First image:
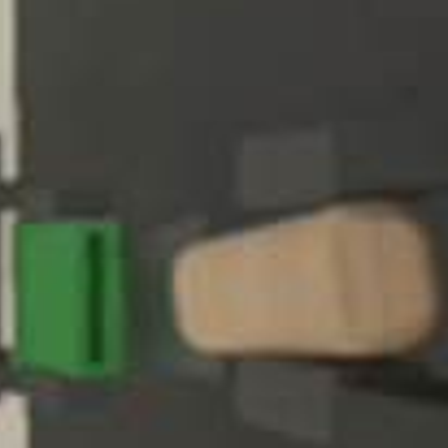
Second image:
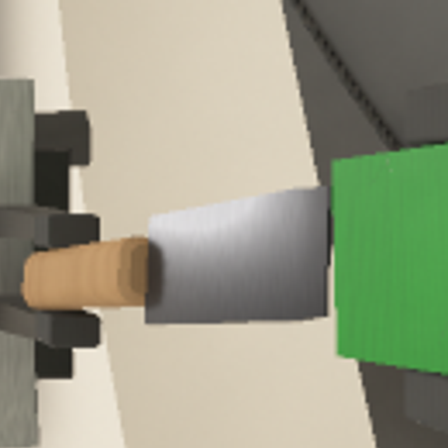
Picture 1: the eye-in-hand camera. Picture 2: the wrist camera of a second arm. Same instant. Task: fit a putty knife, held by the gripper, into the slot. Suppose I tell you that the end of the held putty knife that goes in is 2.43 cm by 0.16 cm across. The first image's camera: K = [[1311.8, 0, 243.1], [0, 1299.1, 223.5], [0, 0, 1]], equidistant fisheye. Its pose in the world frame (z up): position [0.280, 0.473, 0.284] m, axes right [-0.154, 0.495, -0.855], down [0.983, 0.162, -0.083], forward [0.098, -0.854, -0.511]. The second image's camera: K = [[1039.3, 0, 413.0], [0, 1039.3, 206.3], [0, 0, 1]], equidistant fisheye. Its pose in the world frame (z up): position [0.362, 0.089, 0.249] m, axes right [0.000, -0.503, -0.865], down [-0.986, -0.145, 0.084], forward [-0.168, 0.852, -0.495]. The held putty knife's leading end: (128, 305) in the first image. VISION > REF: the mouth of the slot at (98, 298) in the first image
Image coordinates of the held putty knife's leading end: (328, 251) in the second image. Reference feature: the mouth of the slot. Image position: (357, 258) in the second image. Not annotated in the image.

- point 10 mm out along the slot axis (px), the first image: (115, 300)
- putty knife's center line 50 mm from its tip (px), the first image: (194, 298)
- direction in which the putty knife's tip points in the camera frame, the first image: [-0.29, 0.08, 0.95]
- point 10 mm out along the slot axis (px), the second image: (327, 257)
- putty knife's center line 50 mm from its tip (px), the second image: (181, 267)
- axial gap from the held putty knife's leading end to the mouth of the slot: 13 mm
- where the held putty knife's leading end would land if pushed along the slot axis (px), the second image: (366, 251)
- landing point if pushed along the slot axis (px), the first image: (106, 303)
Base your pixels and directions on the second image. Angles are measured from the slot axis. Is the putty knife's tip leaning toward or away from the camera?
It's leaning away from the camera.
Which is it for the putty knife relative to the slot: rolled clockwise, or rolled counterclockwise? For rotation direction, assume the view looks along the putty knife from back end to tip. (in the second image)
counterclockwise
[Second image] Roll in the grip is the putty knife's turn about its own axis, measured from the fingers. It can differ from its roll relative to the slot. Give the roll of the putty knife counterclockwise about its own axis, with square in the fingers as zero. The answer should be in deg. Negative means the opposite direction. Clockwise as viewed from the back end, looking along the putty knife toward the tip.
7
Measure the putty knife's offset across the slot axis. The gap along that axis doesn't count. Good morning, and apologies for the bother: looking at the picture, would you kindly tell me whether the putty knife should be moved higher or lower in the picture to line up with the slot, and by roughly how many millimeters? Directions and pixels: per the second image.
Lower, by 1 mm
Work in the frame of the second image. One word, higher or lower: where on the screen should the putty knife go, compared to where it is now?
lower
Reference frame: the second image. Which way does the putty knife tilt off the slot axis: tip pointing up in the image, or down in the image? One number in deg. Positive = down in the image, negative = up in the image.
-4
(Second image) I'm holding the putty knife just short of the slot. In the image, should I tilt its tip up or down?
Down
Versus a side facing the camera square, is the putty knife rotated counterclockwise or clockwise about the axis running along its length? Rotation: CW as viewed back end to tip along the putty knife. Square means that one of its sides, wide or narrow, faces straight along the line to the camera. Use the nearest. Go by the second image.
counterclockwise
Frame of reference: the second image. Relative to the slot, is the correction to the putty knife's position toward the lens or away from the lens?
Toward the lens
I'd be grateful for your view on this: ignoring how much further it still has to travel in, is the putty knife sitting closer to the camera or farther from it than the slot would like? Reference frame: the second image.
farther
